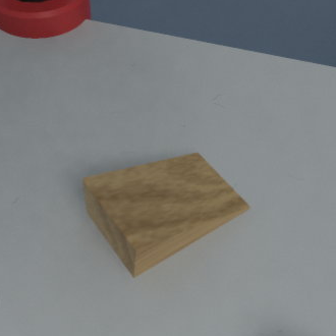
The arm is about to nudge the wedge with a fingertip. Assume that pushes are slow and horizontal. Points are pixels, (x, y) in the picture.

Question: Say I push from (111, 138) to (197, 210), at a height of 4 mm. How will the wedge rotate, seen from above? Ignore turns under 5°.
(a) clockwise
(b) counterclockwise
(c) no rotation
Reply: a
